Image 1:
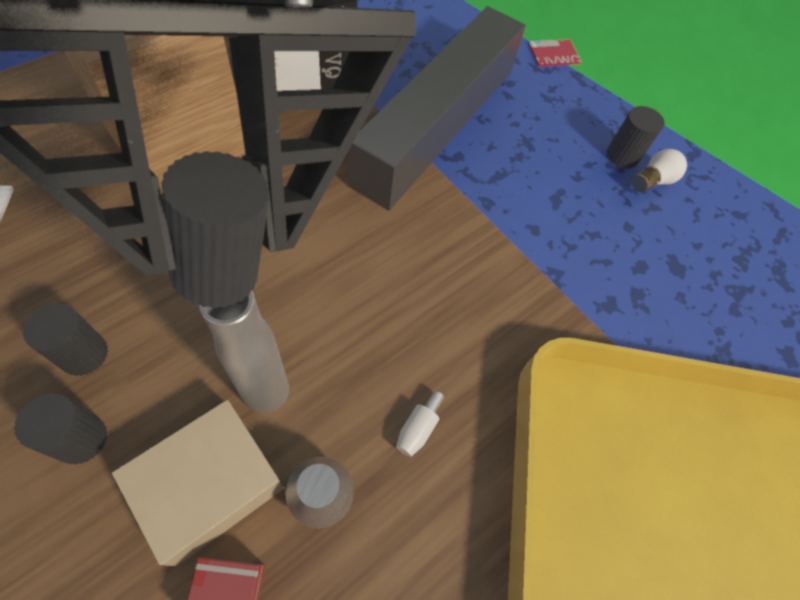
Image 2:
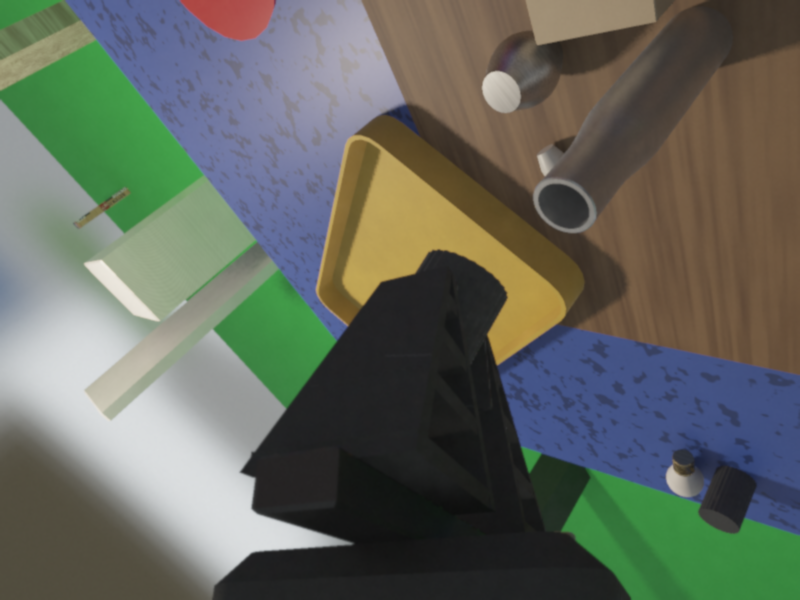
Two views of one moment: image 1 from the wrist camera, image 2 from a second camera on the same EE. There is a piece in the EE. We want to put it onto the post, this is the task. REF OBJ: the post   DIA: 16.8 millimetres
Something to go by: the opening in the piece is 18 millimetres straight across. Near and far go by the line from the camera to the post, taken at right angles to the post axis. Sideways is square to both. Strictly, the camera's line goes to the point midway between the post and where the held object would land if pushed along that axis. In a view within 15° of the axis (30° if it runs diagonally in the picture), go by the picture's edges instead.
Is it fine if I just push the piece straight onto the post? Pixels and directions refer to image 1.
No. Swing the piece's back end 13.9° to the left, pivoting on its leading end. Move the piece 0.88 cm further from the camera. Then slide it straight on.
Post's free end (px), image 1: [226, 300]
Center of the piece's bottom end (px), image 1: [214, 272]
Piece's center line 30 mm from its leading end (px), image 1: [217, 189]
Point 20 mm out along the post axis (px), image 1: [212, 267]
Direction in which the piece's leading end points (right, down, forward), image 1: [-0.29, 0.55, 0.78]
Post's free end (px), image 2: [563, 206]
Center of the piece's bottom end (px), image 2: [466, 277]
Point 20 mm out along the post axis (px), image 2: [522, 257]
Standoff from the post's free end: 3.07 cm
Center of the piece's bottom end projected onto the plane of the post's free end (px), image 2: [531, 200]
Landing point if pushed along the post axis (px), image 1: [236, 323]

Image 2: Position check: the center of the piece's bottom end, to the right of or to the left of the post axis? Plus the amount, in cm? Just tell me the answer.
Left, 0.71 cm

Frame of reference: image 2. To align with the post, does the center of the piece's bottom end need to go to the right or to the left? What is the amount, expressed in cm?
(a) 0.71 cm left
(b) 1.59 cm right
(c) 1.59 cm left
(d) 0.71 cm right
d
